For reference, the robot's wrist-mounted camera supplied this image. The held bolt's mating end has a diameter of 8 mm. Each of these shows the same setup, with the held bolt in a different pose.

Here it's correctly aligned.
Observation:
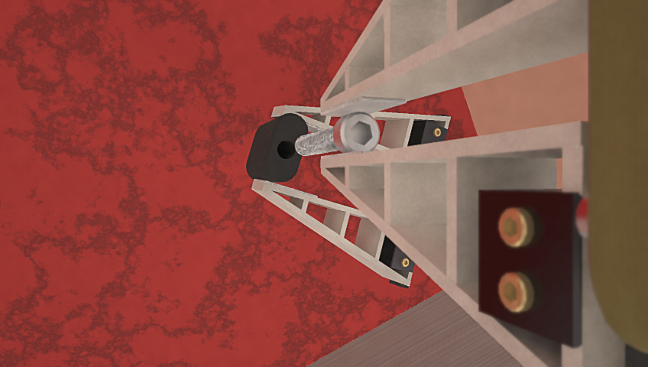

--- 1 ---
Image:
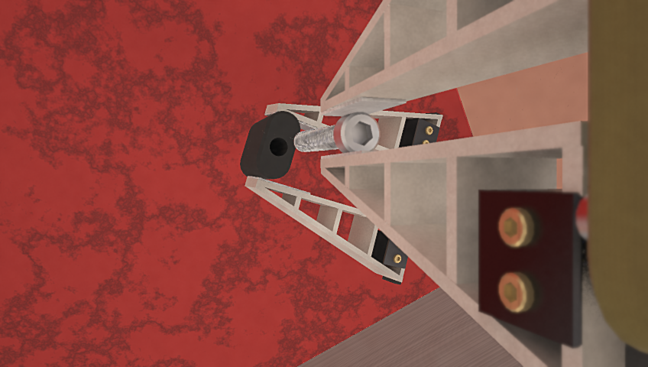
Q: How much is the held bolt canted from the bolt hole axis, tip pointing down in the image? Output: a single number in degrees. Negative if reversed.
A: -2

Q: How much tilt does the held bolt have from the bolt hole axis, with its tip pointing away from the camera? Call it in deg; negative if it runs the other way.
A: 0

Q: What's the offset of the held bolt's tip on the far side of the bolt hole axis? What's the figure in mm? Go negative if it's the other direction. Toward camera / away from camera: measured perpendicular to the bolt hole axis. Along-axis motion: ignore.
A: 1.7
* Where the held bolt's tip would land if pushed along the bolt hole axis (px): (282, 146)
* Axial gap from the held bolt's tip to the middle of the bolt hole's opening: 29.8 mm

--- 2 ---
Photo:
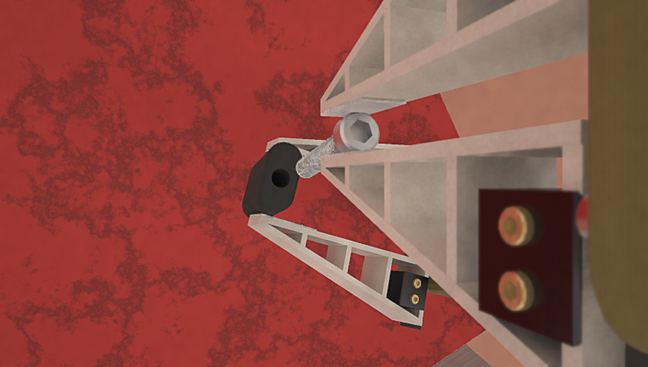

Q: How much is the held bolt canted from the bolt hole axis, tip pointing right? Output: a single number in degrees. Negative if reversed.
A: 0

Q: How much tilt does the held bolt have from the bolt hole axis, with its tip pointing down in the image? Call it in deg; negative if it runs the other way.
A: 0

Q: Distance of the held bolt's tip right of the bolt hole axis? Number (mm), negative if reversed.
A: 3.9

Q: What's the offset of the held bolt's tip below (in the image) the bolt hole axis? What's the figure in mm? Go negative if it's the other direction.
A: 0.0
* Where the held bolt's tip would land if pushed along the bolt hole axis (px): (289, 178)
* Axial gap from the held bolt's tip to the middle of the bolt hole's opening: 22.2 mm

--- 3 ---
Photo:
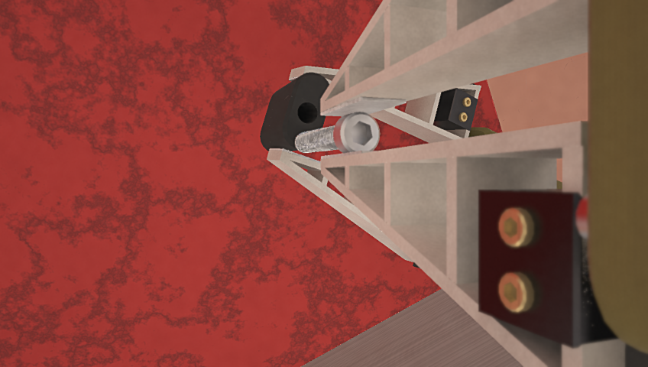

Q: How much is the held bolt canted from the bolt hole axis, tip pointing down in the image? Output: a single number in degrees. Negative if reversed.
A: -1

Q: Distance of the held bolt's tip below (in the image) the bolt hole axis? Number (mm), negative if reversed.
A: 10.6

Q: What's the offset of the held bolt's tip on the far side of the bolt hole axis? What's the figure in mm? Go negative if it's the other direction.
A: -5.4
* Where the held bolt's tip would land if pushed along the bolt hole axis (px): (302, 142)
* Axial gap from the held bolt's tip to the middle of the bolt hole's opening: 1.5 mm

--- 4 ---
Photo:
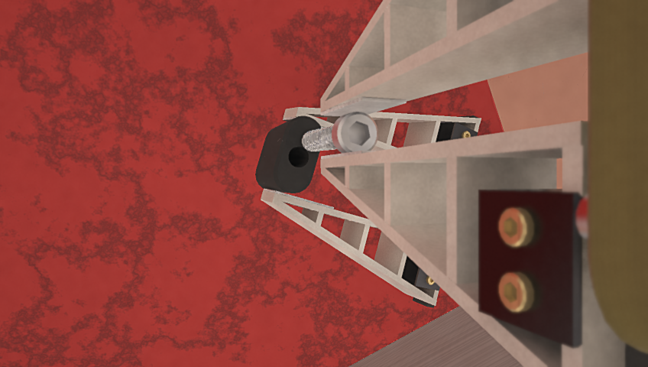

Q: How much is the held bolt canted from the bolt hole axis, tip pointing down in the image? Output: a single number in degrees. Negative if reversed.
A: -2

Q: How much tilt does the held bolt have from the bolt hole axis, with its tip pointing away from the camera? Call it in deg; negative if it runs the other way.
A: 2

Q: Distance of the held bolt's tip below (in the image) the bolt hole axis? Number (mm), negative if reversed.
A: -4.8

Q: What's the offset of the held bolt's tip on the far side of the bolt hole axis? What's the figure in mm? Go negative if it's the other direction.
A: 5.9
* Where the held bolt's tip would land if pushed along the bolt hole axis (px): (310, 141)
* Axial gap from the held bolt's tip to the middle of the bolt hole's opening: 1.9 mm

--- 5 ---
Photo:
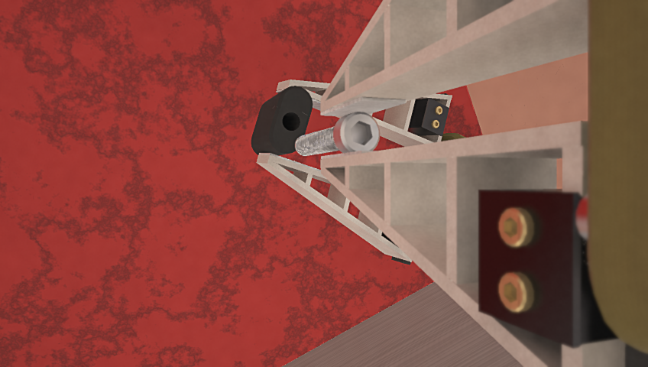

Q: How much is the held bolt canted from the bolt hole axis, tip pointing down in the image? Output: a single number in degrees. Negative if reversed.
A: 0

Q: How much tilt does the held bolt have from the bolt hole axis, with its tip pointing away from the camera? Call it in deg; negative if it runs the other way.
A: 0

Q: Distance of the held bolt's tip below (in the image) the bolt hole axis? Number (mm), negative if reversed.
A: 11.0

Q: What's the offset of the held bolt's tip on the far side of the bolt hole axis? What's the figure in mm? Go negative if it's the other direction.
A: -7.0
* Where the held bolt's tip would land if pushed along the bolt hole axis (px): (284, 150)
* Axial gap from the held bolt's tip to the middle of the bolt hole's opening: 28.4 mm

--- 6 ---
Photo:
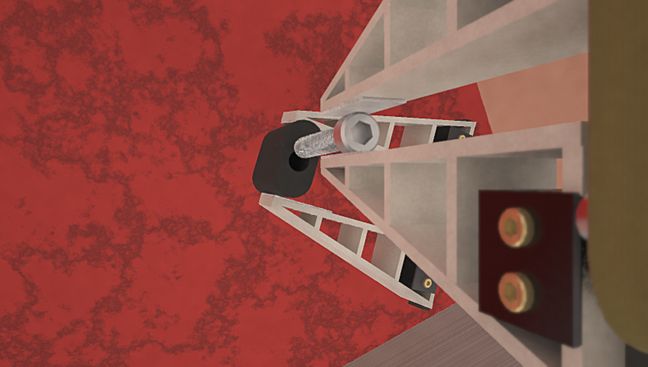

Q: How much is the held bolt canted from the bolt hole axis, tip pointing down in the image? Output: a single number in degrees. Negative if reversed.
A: 1

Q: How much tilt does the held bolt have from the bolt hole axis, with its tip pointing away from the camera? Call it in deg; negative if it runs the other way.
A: -1

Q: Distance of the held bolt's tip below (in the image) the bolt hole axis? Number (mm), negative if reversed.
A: -4.8

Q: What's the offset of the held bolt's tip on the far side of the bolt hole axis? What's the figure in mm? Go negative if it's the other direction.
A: 2.6
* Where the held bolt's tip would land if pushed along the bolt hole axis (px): (303, 147)
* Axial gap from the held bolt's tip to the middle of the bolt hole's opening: 0.2 mm

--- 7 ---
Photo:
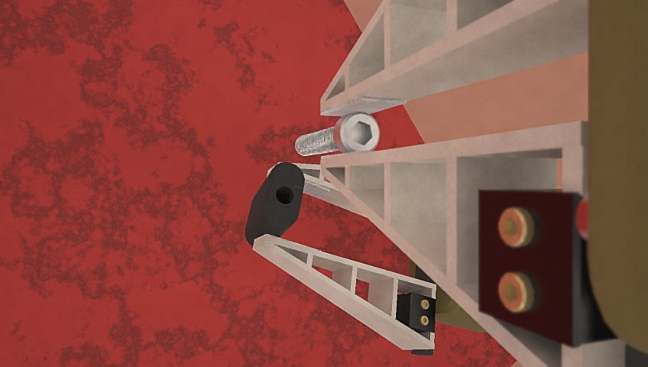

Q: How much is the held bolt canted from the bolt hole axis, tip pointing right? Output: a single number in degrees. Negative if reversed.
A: -1

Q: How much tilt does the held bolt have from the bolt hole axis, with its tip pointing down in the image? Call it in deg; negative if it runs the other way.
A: -21

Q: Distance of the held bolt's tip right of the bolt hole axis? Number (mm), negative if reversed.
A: -1.3

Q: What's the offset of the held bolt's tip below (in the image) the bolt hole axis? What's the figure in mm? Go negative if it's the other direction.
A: -9.2
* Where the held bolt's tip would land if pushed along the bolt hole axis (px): (282, 175)
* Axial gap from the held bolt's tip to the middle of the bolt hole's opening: 30.6 mm
